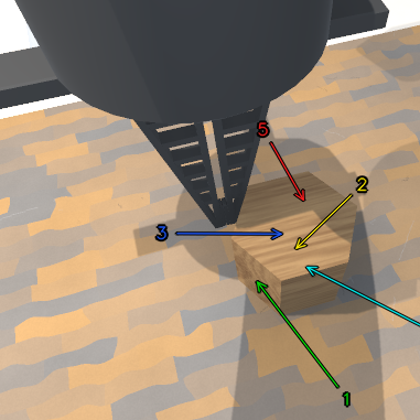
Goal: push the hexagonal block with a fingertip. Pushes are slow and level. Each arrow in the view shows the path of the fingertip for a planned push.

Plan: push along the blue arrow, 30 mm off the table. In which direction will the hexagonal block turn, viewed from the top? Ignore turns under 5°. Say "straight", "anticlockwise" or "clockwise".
straight
